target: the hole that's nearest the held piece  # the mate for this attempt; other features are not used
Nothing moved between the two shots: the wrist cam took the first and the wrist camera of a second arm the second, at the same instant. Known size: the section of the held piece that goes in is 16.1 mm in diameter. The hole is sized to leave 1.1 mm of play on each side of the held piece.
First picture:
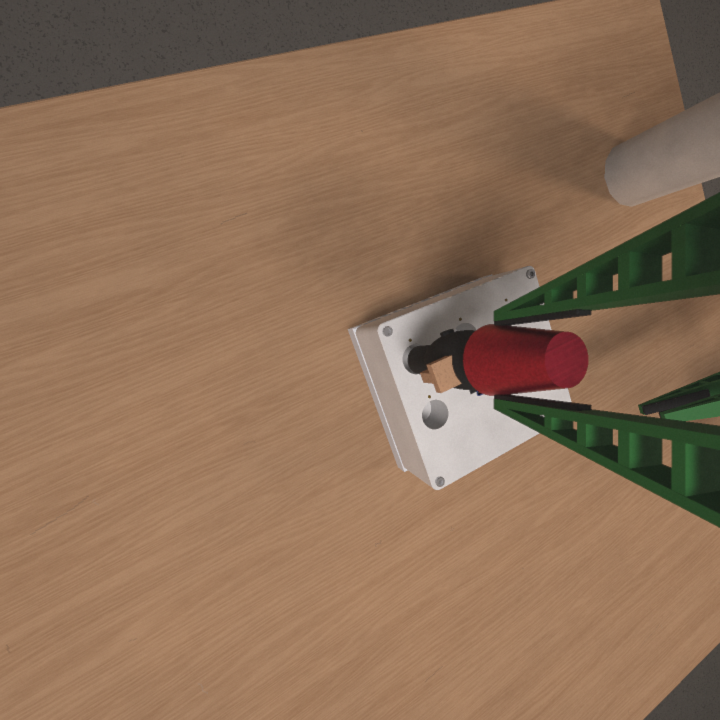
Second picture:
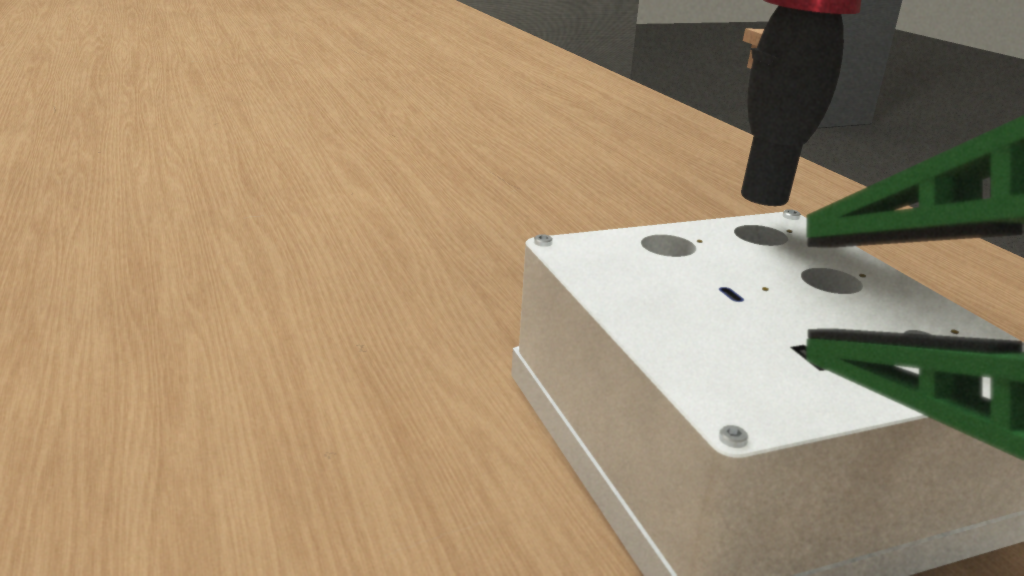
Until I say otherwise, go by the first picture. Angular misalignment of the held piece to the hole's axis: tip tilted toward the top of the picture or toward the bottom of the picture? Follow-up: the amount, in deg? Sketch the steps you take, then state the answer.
Tip at [419, 359]
50 mm back along its center line: [473, 359]
If it were straight, that would be at [473, 364]
The difference has a component of 4.4 px toward the top of the picture
At about 2.29 px/mm, that's 4.4 / 2.29 = 1.9 mm
Its rear end leans asin(1.9 / 50) = 2° that way, so its tip points toward the bottom of the picture
So: down, 2°
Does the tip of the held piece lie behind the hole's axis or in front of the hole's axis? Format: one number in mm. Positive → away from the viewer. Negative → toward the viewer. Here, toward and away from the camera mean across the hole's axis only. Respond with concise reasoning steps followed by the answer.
The first picture: tip at [419, 359], hole at [416, 359]
The second picture: tip at [764, 197], hole at [760, 234]
Let g be the gap along the axis, d the offset away from the first picture's camera, and s the offset downward in the first picture
s ≈ 0.4 mm
In the first picture it looks 1.9 mm out along the axis: 0.46 g + 0.89 d = 1.9
In the second picture it looks 12.7 mm out along the axis: 0.93 g - 0.35 d - 0.09 s = 12.7
Solving: g = 12.1 mm, d = -4.1 mm
So: -4.1
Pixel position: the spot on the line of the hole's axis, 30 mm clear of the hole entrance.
[442, 361]
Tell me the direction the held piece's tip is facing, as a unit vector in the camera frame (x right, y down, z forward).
[-0.32, 0.00, 0.95]
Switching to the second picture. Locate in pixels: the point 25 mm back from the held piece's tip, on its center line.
[781, 127]
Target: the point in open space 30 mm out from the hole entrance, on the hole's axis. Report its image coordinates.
[777, 151]
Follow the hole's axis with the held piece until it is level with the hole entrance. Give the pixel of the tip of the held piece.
[757, 230]
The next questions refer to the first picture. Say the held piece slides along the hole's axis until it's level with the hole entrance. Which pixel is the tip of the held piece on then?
[410, 359]
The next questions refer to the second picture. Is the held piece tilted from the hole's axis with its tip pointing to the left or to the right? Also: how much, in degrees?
left, 2°
